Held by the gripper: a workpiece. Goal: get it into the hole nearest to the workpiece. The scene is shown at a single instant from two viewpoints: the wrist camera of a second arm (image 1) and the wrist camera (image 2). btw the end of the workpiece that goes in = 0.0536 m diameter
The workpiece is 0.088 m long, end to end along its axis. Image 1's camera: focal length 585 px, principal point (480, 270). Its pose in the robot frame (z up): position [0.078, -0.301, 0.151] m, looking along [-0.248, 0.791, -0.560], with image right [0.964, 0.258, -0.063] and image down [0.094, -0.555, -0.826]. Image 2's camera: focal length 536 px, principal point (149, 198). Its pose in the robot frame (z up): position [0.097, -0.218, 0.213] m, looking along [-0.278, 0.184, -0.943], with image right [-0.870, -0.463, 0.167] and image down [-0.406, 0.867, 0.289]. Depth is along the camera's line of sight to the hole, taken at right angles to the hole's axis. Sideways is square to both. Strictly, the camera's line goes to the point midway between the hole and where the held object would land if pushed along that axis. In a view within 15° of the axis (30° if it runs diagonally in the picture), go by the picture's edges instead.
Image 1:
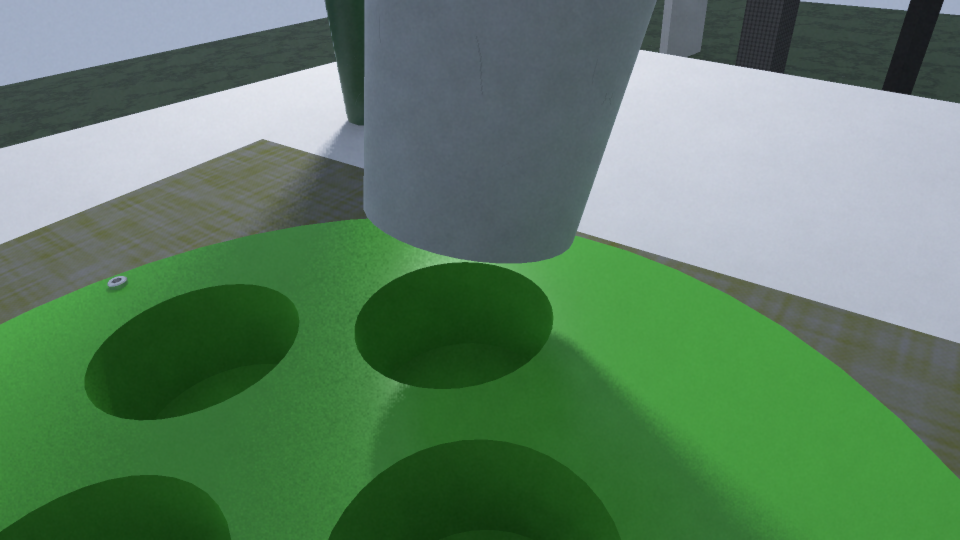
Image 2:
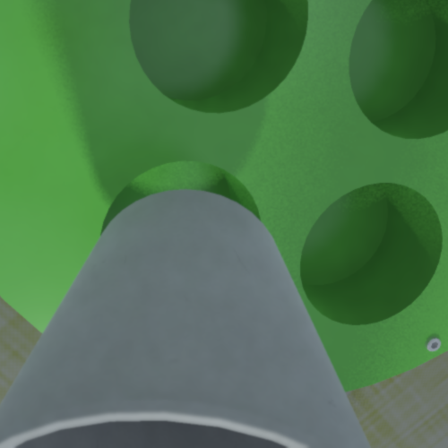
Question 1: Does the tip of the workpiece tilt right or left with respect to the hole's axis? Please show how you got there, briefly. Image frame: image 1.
Tip at (470, 216)
30 mm back along its center line: (490, 96)
If it were straight, that would be at (460, 99)
The difference has a component of 31.1 px right
At about 4.36 px/mm, that's 31.1 / 4.36 = 7.1 mm
Its rear end leans asin(7.1 / 30) = 14° that way, so its tip points left
So: Left
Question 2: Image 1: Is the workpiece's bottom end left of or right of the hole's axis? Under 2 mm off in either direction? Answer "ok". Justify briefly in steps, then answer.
Tip at (470, 216), hole at (453, 316)
Gap along the axis ≈ 33.1 mm
Pushed straight in, it lands at (478, 317)
Its miss has a component of 24.6 px right
Scale that way ≈ 3.48 px/mm
Offset = 24.6 / 3.48 = 7.1 mm
So: Right
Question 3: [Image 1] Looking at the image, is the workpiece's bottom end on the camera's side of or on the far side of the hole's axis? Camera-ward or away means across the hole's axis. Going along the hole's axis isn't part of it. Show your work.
Image 1: tip at (470, 216), hole at (453, 316)
Image 2: tip at (185, 277), hole at (182, 241)
Let g be the gap along the axis, d the offset away from image 1's camera, and s the offset to the right in image 1
s ≈ 7.1 mm
In image 1 it looks 24.9 mm out along the axis: 0.78 g + 0.62 d - 0.02 s = 24.9
In image 2 it looks -4.6 mm across the axis (right is positive): -0.63 d - 0.78 s = -4.6
Solving: g = 33.3 mm, d = -1.5 mm
So: Camera's side
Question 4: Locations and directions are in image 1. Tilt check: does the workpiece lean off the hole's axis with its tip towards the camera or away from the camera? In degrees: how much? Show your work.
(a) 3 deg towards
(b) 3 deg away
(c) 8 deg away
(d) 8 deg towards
If it were straight, the workpiece would be seen about 61° from end-on
It's seen about 69° from end-on
Its rear end leans 69 - 61 = 8° away from the camera, so its tip points towards the camera
So: d
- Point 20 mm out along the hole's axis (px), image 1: (447, 258)
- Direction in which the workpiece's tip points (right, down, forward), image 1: [-0.17, 0.89, 0.43]
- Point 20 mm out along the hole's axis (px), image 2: (197, 265)
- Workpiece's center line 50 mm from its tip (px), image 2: (178, 407)
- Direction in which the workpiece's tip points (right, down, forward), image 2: [0.09, -0.37, 0.92]
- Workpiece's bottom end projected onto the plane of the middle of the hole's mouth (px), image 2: (163, 236)
